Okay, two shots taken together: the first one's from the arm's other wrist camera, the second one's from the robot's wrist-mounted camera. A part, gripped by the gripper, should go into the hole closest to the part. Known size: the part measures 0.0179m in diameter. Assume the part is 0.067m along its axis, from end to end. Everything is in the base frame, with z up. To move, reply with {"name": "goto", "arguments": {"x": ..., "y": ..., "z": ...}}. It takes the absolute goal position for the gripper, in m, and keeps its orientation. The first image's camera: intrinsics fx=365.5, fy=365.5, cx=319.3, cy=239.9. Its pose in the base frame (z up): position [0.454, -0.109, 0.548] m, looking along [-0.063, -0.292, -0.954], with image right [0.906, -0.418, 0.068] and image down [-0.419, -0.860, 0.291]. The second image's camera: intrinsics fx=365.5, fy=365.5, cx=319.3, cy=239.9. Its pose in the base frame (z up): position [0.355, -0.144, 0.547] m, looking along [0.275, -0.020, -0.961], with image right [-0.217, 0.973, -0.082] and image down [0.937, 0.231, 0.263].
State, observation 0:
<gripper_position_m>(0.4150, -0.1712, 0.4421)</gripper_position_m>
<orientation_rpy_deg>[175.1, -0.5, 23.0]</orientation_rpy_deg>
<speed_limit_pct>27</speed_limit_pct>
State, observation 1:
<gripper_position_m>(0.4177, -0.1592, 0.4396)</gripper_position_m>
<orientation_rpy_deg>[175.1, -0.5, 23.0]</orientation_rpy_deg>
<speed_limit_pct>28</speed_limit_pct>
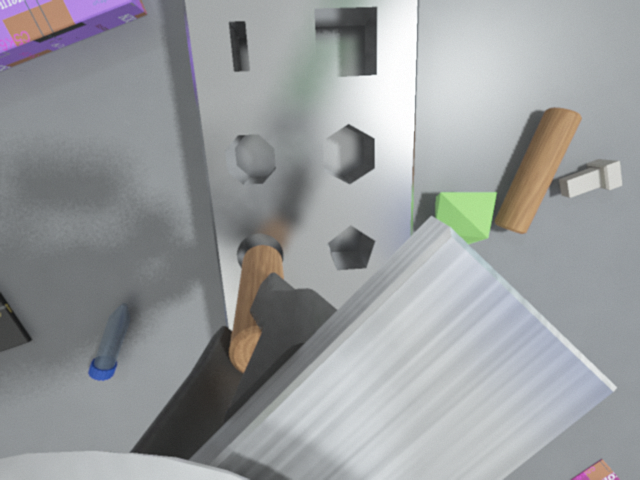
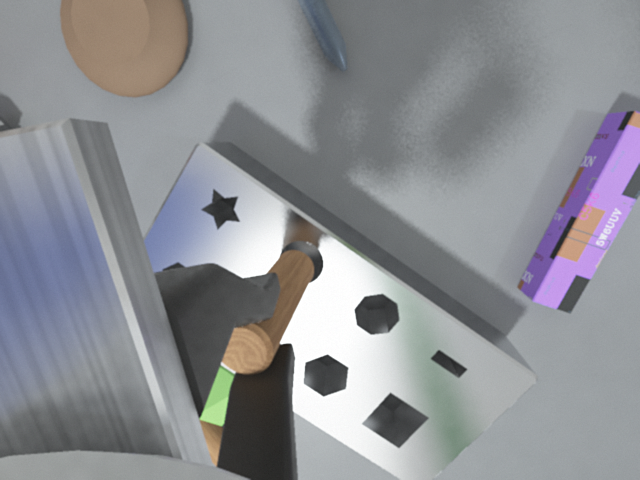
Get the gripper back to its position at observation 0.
{"name": "goto", "arguments": {"x": 0.4150, "y": -0.1712, "z": 0.4421}}
